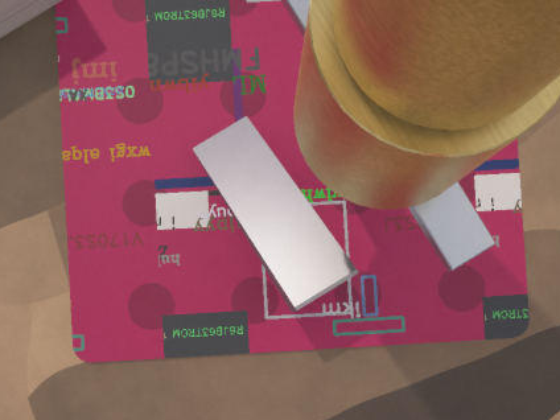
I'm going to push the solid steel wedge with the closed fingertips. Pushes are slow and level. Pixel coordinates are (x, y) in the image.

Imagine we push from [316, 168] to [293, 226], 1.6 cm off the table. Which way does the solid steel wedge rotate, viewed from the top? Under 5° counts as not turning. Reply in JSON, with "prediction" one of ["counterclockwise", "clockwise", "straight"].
{"prediction": "straight"}
